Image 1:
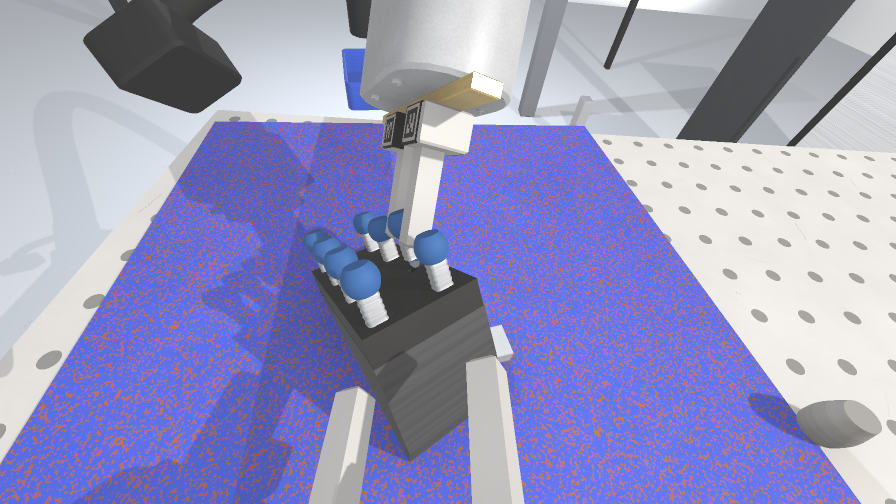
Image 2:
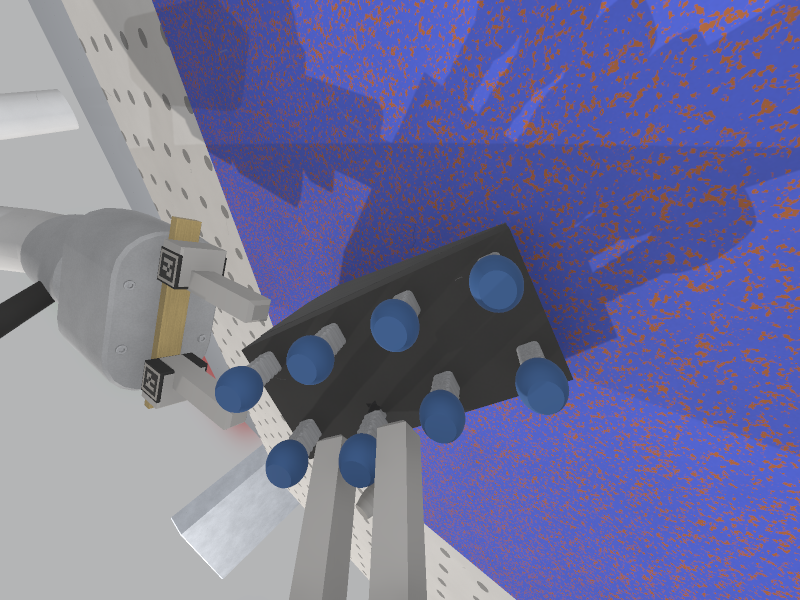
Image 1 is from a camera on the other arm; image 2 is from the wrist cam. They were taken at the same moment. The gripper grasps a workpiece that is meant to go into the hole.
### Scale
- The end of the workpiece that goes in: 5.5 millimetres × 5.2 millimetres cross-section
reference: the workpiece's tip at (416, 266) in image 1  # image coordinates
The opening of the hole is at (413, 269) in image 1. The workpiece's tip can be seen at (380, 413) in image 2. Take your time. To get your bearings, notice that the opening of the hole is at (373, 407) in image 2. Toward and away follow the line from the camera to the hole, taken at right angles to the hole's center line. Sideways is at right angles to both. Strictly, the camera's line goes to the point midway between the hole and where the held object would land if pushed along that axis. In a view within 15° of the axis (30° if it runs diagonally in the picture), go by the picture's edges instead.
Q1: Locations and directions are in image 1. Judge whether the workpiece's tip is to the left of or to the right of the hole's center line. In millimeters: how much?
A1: 2.1 mm right

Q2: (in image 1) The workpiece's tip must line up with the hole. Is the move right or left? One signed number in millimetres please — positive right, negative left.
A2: -2.1

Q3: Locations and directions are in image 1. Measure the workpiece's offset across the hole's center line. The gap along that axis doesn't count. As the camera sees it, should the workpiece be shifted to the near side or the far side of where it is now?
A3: the near side

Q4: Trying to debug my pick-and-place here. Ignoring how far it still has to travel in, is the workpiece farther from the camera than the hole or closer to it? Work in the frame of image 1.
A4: Farther

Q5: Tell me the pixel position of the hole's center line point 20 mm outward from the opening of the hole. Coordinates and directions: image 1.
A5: (401, 234)

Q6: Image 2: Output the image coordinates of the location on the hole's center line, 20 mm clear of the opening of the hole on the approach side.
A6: (357, 443)

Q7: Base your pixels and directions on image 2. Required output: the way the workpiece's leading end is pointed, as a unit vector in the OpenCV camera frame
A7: [0.20, -0.30, 0.93]

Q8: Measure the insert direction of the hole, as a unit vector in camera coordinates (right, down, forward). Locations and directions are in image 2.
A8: [0.20, -0.30, 0.93]

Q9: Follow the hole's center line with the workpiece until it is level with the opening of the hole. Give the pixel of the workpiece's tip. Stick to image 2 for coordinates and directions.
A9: (380, 412)

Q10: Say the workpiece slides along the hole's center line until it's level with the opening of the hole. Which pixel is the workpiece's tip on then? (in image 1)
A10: (416, 266)
